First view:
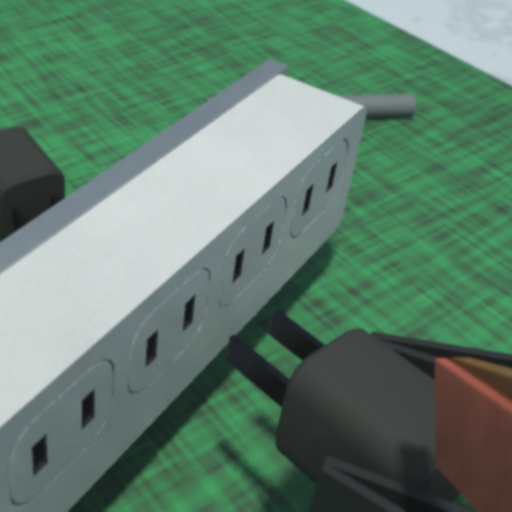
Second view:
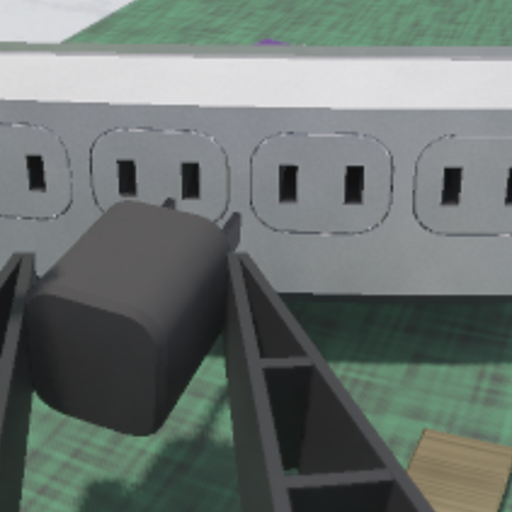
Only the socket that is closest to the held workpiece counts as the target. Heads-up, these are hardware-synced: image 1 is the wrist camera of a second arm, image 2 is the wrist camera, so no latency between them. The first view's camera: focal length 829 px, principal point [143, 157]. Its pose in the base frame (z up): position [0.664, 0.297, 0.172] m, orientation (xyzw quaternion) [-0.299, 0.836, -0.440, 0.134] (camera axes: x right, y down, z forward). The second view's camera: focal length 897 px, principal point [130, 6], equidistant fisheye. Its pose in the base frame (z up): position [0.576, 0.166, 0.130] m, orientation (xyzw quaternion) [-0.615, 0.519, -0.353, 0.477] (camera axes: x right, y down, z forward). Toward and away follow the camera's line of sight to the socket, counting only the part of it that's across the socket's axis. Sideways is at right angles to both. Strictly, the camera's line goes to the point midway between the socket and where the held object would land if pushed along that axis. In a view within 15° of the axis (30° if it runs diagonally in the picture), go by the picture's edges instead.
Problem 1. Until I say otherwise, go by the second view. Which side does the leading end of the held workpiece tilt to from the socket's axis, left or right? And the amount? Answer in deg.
Right, 12°
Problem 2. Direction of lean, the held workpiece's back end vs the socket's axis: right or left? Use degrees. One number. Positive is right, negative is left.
-12
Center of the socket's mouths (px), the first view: [170, 330]
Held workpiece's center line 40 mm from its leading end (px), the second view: [108, 344]
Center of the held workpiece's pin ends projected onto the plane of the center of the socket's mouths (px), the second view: [213, 186]
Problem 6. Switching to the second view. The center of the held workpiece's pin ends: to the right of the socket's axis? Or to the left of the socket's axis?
Right
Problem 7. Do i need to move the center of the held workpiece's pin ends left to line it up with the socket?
Yes
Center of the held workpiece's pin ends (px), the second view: [204, 219]
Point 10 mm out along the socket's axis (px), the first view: [211, 354]
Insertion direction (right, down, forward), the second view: [0.21, -0.30, 0.93]
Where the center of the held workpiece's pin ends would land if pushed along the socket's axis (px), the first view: [200, 304]
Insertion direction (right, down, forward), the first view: [-0.78, -0.38, 0.49]
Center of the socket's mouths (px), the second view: [158, 180]
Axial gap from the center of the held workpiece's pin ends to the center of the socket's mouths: 12.5 mm
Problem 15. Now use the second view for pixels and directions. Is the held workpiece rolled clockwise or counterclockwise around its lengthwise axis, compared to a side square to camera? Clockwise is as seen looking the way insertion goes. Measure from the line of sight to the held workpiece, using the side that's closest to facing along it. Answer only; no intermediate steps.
Counterclockwise
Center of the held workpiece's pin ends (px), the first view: [250, 333]
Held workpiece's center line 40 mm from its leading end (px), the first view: [414, 465]
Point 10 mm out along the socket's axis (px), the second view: [148, 205]
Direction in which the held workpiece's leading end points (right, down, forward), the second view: [0.42, -0.27, 0.87]
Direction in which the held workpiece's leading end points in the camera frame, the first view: [-0.63, -0.45, 0.63]
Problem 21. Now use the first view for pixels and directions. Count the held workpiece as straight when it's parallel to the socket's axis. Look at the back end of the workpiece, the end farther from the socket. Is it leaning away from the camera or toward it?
Toward it
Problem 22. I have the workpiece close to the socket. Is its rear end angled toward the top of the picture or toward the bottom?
Bottom
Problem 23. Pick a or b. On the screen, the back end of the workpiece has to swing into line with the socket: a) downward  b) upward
b
